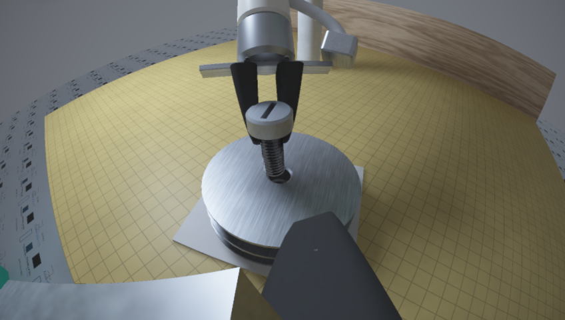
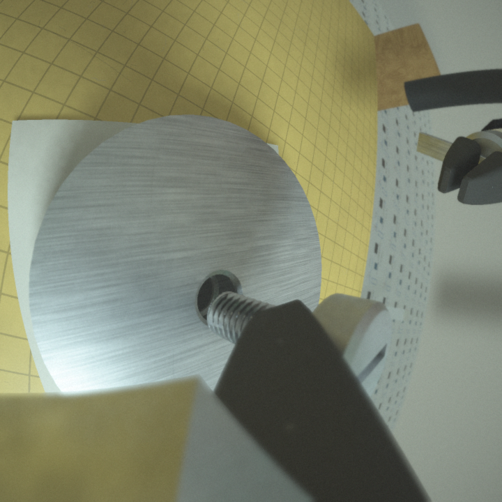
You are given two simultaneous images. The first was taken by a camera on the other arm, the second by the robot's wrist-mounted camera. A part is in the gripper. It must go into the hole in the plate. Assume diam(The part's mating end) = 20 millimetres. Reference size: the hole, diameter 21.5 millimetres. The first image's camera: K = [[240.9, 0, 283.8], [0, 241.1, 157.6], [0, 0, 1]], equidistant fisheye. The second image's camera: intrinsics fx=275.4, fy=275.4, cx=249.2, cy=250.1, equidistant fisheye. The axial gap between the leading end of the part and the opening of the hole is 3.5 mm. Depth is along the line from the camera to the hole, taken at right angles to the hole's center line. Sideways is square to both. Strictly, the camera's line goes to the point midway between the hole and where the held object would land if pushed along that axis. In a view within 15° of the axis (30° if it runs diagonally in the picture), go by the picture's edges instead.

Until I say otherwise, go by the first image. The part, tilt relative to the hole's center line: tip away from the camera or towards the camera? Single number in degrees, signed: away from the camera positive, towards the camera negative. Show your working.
If it were straight, the part would be seen about 47° from end-on
It's seen about 47° from end-on
Its tail end leans 47 - 47 = 0°
So: 0
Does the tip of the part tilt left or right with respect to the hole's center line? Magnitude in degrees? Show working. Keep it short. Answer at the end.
Tip at [274, 169]
50 mm back along its center line: [270, 125]
If it were straight, that would be at [274, 125]
The difference has a component of 4.4 px left
At about 1.22 px/mm, that's 4.4 / 1.22 = 3.6 mm
Its tail end leans asin(3.6 / 50) = 4° that way, so its tip points right
So: 4° right
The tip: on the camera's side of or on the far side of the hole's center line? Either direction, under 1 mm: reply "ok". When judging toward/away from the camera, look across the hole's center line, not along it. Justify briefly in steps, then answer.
The first image: tip at [274, 169], hole at [279, 174]
The second image: tip at [224, 313], hole at [220, 299]
Let g be the gap along the axis, d the offset away from the first image's camera, and s the offset to the right in the first image
s ≈ -4.9 mm
In the first image it looks 4.1 mm out along the axis: 0.72 g + 0.69 d + 0.01 s = 4.1
In the second image it looks 3.5 mm out along the axis: 0.61 g - 0.57 d - 0.55 s = 3.5
Solving: g = 3.5 mm, d = 2.3 mm
So: Far side
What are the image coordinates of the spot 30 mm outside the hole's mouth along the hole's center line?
[280, 149]
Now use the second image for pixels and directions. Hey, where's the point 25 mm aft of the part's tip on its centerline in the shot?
[268, 331]
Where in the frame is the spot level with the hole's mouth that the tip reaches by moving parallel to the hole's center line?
[220, 311]
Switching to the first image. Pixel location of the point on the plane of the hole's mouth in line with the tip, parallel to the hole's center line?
[274, 172]
